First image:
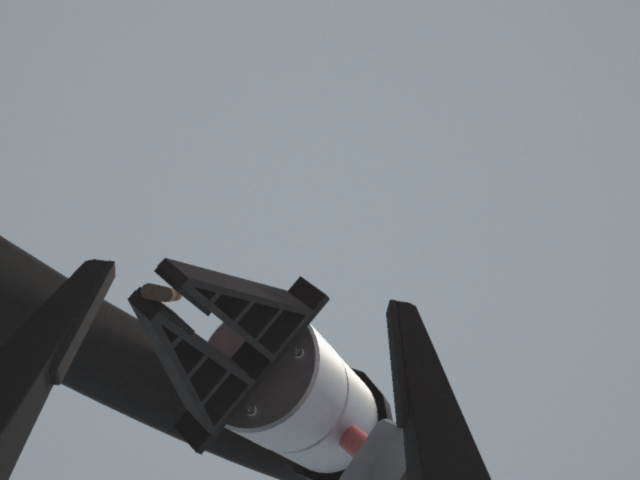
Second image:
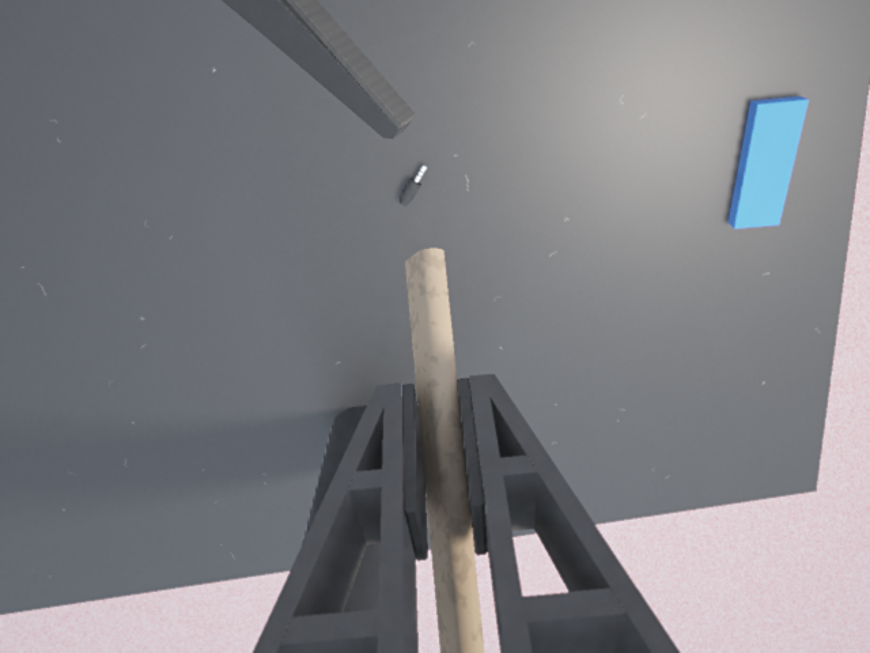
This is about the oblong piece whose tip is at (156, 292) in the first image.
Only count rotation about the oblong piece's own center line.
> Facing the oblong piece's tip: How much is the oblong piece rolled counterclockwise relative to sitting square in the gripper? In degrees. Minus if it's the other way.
28
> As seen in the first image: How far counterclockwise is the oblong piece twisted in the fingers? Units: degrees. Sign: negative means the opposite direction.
28
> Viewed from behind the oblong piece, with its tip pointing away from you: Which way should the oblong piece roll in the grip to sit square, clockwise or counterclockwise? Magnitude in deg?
28° counterclockwise
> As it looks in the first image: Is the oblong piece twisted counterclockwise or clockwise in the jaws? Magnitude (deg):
28° counterclockwise
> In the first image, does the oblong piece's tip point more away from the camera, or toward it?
toward
